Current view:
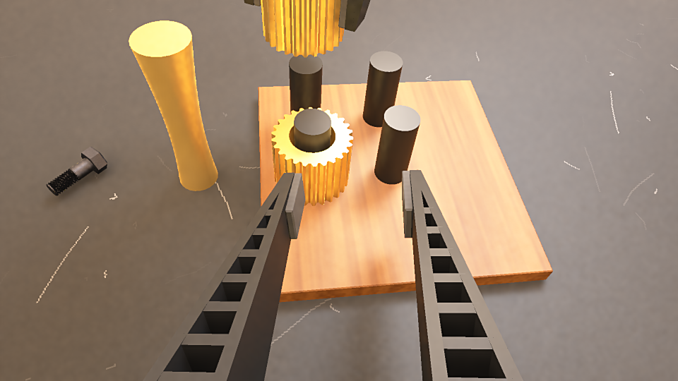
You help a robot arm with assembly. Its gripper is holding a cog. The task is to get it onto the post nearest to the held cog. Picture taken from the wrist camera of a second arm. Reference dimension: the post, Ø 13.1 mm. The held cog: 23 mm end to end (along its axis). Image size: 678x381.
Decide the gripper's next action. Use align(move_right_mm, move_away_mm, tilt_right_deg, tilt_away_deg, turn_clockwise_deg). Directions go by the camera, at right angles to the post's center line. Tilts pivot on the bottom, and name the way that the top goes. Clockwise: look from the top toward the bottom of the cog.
align(0.8, -0.7, 0, 0, 0)
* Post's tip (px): (305, 63)
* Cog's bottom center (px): (303, 32)
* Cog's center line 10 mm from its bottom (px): (303, 7)
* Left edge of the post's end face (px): (288, 63)
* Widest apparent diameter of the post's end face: 34 px
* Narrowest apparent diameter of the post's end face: 21 px
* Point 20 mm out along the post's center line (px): (305, 17)
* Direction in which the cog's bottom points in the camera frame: [-0.06, 0.61, 0.79]
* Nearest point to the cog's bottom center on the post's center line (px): (305, 33)
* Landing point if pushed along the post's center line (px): (303, 62)
